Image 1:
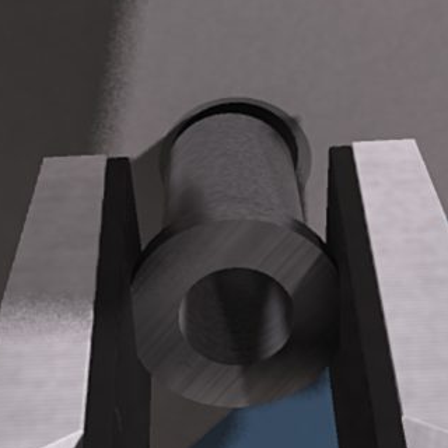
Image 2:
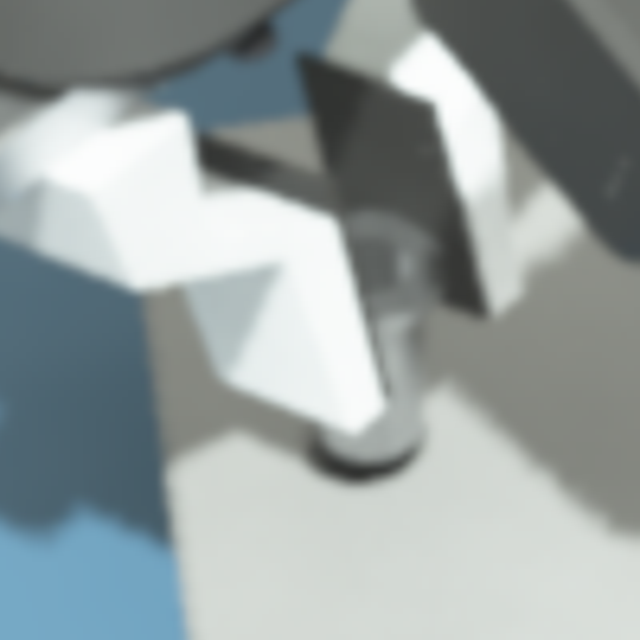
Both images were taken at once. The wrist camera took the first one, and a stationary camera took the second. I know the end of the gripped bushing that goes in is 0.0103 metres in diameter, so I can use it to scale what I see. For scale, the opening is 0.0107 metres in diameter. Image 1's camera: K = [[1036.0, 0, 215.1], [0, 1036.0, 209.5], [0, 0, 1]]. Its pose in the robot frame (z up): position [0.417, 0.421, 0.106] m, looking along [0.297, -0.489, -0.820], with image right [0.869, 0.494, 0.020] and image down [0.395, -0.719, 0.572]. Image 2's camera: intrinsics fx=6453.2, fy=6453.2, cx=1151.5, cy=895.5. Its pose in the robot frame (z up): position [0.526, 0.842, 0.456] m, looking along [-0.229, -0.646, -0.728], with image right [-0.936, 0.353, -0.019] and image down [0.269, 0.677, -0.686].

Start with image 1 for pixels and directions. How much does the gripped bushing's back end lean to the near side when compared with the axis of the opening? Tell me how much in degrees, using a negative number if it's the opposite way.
8
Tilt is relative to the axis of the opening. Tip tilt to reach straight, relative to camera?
8° toward the camera.
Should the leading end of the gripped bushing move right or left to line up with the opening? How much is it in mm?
0 mm
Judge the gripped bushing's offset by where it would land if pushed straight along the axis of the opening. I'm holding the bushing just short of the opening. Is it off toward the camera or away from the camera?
It's off toward the camera.
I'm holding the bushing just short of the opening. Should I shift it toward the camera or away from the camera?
I should shift it away from the camera.
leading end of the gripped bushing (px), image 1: [229, 172]
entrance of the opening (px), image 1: [235, 164]
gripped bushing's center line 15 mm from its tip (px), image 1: [234, 265]
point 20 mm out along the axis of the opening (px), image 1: [245, 322]
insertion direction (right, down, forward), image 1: [-0.02, -0.57, 0.82]
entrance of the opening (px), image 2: [362, 440]
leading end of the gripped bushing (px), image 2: [370, 421]
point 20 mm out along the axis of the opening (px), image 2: [339, 284]
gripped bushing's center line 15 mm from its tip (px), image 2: [370, 313]
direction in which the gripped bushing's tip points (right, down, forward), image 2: [-0.10, 0.62, 0.78]
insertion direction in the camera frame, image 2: [0.02, 0.69, 0.73]
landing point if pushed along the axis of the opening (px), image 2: [373, 441]
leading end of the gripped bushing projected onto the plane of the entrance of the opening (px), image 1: [228, 155]
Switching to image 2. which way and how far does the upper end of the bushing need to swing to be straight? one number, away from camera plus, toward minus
+6°
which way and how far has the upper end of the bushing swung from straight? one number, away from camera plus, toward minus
-6°
